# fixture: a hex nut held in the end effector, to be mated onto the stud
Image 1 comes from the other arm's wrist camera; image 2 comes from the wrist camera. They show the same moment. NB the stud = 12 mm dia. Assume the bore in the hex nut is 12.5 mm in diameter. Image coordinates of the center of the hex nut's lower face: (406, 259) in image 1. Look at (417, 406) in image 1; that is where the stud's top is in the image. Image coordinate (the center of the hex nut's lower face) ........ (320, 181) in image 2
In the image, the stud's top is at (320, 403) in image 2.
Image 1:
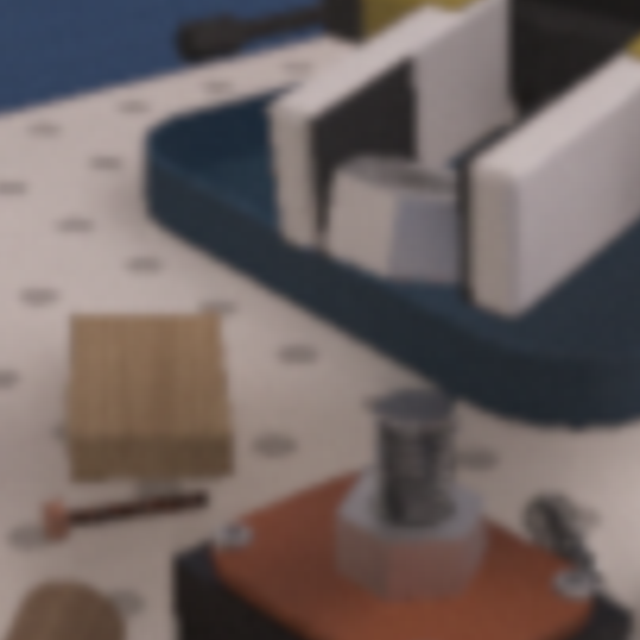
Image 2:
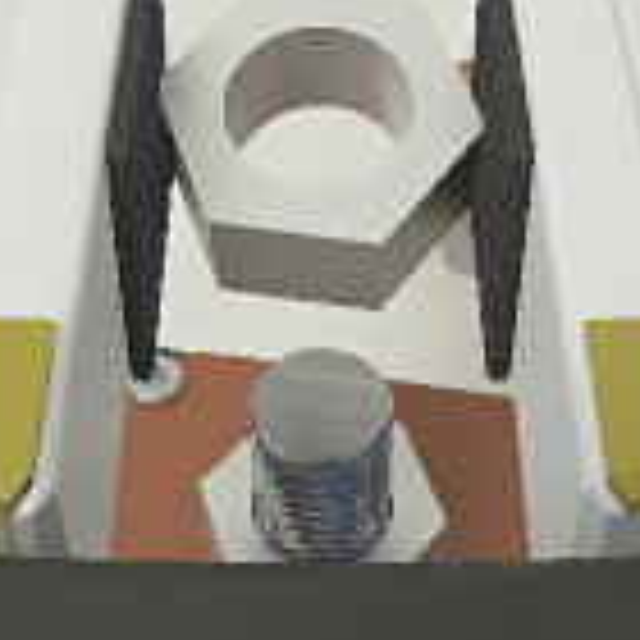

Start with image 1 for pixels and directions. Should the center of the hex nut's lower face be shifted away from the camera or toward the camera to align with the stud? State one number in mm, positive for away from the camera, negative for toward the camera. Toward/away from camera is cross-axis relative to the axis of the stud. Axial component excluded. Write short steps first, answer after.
Image 1: lower end at (406, 259), stud at (417, 406)
Image 2: lower end at (320, 181), stud at (320, 403)
Let g be the gap along the axis, d the offset away from image 1's camera, and s the offset to the right in image 1
s ≈ -2.3 mm
In image 1 it looks 18.9 mm out along the axis: 0.88 g + 0.47 d = 18.9
In image 2 it looks 15.7 mm out along the axis: 0.55 g - 0.69 d - 0.47 s = 15.7
Solving: g = 23.0 mm, d = -2.9 mm
Answer: 2.9
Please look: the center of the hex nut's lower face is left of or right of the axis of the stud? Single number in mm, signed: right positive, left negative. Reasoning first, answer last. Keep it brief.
Lower end at (406, 259), stud at (417, 406)
Gap along the axis ≈ 22.8 mm
Pushed straight on, it lands at (400, 415)
Its miss has a component of 16.3 px left
Scale that way ≈ 7.22 px/mm
Offset = 16.3 / 7.22 = 2.3 mm
Answer: -2.3
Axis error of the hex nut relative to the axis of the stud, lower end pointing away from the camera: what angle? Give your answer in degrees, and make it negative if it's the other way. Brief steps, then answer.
If it were straight, the hex nut would be seen about 66° from end-on
It's seen about 76° from end-on
Its tail end leans 76 - 66 = 10° away from the camera, so its lower end points toward the camera
Answer: -10
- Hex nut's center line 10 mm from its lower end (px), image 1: (419, 181)
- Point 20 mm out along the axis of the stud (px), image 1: (423, 271)
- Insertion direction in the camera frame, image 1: [-0.04, 0.76, 0.64]
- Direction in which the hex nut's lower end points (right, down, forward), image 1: [-0.16, 0.85, 0.51]
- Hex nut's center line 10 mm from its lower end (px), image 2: (318, 106)
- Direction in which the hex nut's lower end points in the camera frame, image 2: [0.02, 0.54, 0.84]
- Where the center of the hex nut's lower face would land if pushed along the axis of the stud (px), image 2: (322, 366)
